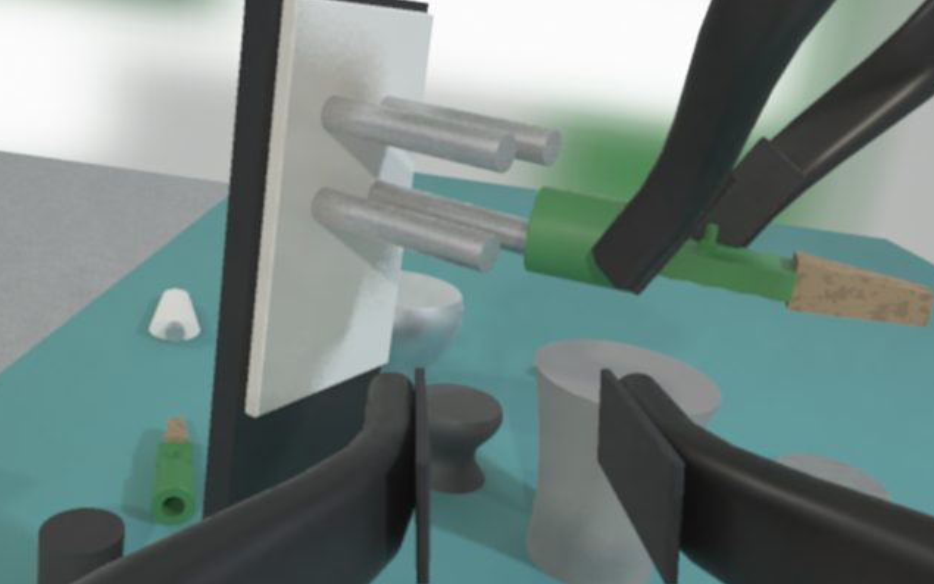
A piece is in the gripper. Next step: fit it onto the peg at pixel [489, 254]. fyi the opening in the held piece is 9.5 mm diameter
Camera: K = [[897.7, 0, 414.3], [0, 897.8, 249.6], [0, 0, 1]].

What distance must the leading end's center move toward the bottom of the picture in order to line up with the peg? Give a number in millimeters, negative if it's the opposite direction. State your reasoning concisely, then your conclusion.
Leading end at [534, 228], peg at [489, 254]
Gap along the axis ≈ 10.2 mm
Pushed straight on, it lands at [492, 217]
Its miss has a component of 36.8 px toward the top of the picture
Scale that way ≈ 4.61 px/mm
Offset = 36.8 / 4.61 = 8.0 mm
=> 8.0
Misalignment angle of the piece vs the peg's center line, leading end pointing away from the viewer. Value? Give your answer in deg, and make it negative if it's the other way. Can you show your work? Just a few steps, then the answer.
If it were straight, the piece would be seen about 66° from end-on
It's seen about 81° from end-on
Its back end leans 81 - 66 = 15° away from the viewer, so its leading end points toward the viewer
=> -15
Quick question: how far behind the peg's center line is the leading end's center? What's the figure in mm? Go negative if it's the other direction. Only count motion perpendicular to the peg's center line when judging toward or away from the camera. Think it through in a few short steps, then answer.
Leading end at [534, 228], peg at [489, 254]
Gap along the axis ≈ 10.2 mm
Pushed straight on, it lands at [492, 217]
Its miss has a component of 7.6 px toward the viewer
Scale that way ≈ 2.09 px/mm
Offset = 7.6 / 2.09 = 3.6 mm
=> -3.6
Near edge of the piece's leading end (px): [528, 224]
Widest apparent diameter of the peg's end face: 40 px
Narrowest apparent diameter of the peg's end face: 18 px
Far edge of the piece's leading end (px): [540, 231]
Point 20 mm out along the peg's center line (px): [572, 279]
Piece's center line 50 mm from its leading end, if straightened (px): [779, 295]
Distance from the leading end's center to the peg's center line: 8.8 mm
